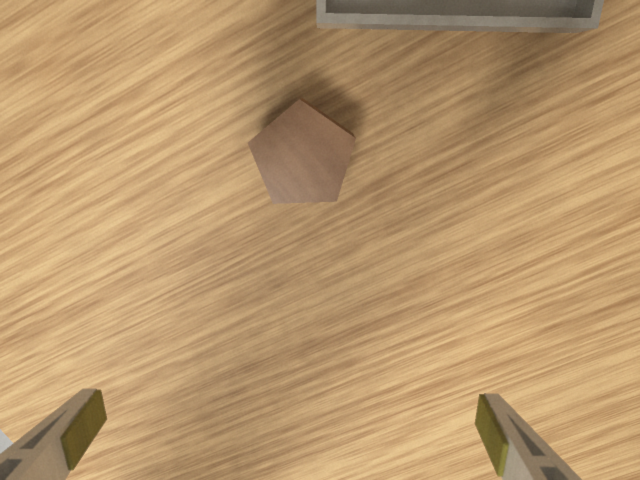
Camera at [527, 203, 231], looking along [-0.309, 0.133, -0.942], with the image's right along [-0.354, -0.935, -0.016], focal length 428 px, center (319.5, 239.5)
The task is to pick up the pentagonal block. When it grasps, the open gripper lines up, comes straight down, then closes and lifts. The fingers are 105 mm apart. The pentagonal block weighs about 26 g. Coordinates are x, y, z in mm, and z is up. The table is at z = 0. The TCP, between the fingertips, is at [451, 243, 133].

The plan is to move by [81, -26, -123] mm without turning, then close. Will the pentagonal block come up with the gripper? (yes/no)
no

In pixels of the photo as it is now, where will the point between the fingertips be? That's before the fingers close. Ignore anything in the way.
[297, 86]

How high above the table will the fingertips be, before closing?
9 mm

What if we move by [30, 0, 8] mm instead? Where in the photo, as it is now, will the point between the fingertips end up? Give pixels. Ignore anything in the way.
[240, 335]

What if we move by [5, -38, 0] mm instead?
[414, 353]

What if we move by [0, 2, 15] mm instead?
[275, 449]
